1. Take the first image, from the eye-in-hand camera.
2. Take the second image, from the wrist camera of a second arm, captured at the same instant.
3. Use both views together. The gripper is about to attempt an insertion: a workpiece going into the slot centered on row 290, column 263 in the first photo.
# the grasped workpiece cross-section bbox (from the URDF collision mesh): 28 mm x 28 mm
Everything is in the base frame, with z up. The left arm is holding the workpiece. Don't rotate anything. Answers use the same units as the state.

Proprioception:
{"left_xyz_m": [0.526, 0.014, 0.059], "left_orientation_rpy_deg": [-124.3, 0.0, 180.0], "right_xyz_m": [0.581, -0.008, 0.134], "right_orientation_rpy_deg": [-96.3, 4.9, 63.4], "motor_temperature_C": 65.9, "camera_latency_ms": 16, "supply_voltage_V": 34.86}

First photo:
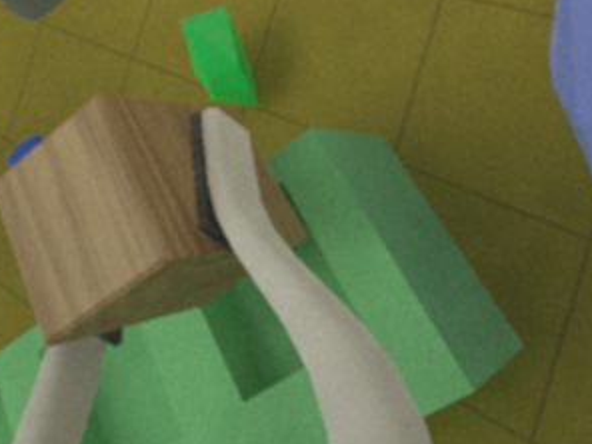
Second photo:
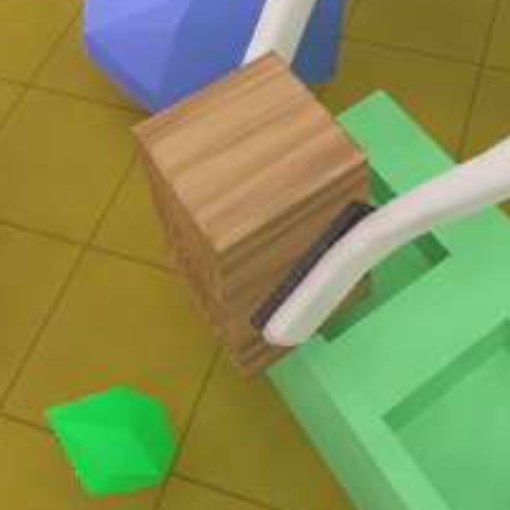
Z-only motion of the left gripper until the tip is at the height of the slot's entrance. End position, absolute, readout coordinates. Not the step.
[0.526, 0.014, 0.057]

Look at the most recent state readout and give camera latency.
16 ms
